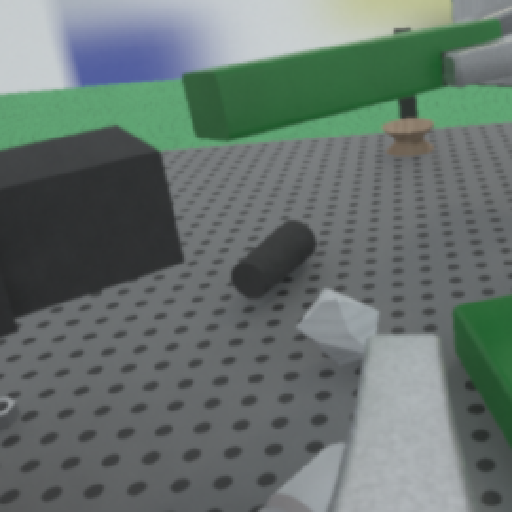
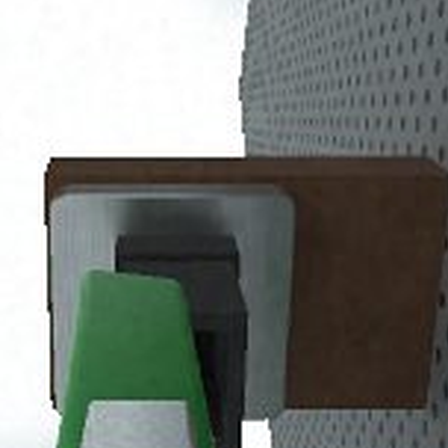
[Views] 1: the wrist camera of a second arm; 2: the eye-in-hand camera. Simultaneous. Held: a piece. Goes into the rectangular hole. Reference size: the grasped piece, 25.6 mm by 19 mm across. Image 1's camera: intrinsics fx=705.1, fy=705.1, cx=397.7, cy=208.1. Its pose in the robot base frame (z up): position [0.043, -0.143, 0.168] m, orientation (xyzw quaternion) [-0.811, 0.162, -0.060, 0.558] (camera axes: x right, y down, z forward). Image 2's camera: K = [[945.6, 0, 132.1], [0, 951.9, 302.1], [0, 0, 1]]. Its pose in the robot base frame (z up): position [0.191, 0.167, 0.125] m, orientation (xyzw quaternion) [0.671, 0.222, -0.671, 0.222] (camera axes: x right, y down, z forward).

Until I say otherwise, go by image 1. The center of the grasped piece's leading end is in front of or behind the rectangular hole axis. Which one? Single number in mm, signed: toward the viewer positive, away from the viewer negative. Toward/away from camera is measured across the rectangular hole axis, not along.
-17.0

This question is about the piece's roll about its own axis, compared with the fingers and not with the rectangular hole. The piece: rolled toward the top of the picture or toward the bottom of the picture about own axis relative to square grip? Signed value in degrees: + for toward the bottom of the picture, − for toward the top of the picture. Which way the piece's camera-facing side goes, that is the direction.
-7

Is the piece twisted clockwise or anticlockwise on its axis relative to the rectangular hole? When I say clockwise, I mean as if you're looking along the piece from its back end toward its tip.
clockwise

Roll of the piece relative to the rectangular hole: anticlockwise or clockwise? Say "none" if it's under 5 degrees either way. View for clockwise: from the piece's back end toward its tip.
clockwise

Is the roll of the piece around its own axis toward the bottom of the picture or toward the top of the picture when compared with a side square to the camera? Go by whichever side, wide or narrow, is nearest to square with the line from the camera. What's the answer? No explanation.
down

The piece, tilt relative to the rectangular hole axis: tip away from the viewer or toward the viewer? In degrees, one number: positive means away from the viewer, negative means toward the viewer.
-2

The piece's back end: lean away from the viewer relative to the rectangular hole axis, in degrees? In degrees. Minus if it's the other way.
2
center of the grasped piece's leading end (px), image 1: (204, 106)
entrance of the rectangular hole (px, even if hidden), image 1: (150, 190)
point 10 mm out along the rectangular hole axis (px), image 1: (190, 179)
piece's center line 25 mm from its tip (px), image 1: (284, 89)
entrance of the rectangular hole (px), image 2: (183, 386)
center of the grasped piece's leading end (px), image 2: (125, 340)
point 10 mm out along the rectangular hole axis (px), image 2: (186, 406)
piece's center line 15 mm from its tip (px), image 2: (125, 370)
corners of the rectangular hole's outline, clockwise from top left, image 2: (140, 331), (229, 331), (225, 438), (139, 438)
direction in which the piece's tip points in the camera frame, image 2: [-0.01, -0.31, 0.95]
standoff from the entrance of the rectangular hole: 24.4 mm
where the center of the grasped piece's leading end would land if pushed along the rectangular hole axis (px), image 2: (126, 295)
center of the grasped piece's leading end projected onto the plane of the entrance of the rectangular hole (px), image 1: (114, 125)
